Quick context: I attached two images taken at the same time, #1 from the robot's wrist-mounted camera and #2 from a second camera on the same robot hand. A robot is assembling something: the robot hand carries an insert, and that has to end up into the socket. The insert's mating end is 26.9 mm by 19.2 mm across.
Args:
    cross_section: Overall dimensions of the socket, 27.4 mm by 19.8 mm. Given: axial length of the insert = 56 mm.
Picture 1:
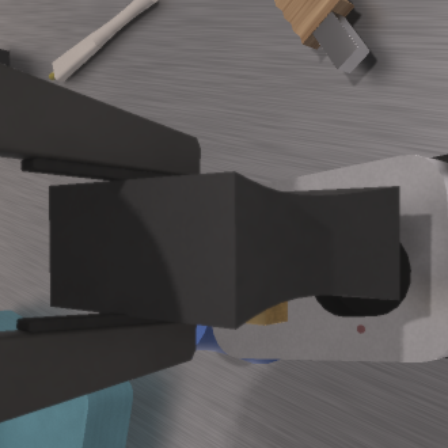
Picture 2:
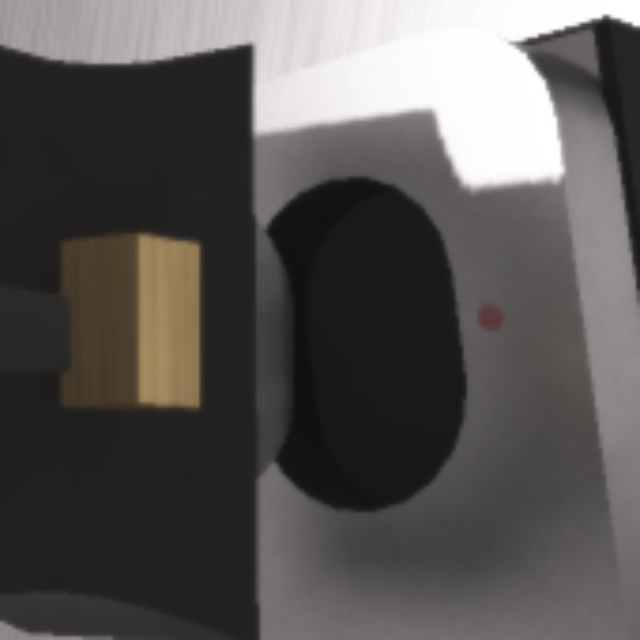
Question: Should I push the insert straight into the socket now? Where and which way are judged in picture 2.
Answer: Not yet. Twist the insert 6° anticlockwise, as seen from its tail end. Move the insert 2 mm toward the top of the picture and 7 mm nearer to the camera. Then guide it straight in.
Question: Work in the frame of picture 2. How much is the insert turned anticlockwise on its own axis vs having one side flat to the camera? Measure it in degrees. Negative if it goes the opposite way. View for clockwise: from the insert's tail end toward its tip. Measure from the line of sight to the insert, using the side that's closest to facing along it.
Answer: 8
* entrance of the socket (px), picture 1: (357, 273)
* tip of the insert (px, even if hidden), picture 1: (329, 241)
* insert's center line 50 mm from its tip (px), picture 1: (159, 247)
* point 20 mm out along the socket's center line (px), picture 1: (303, 276)
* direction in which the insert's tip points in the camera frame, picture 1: [0.65, -0.02, 0.76]
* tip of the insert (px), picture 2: (206, 355)
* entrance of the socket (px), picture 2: (350, 343)
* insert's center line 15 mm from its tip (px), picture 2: (91, 344)
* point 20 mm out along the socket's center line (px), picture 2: (206, 335)
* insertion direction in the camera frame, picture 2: [0.67, 0.03, 0.74]
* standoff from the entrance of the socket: 10 mm
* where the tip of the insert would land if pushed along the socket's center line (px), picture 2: (275, 358)
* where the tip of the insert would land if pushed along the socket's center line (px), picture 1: (354, 241)
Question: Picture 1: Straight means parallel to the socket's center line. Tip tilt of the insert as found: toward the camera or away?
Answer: As found, the tip is tilted 2° away from the camera.
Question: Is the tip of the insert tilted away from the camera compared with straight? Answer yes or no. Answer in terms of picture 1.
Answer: yes
